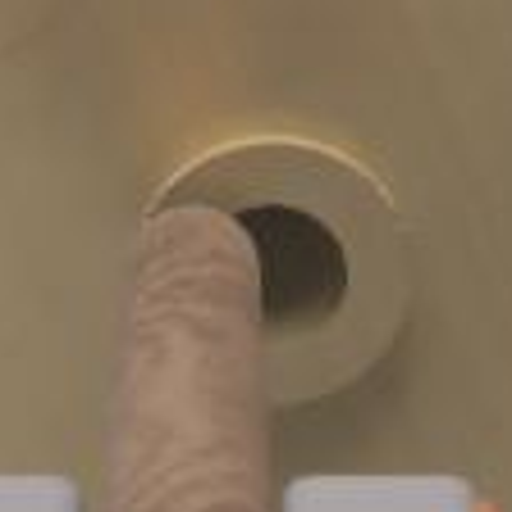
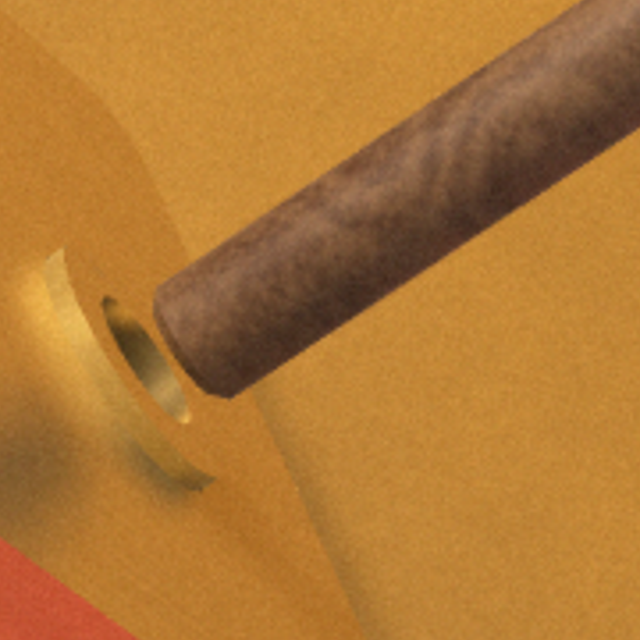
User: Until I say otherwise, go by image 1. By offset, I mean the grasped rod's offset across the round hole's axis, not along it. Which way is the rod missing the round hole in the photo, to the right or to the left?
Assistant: It's missing it to the left.
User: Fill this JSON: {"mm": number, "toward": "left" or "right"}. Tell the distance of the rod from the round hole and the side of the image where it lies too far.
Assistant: {"mm": 5, "toward": "left"}
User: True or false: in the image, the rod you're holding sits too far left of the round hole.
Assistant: True
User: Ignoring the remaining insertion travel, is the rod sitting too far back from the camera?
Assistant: No.
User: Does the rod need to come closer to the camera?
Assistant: No.
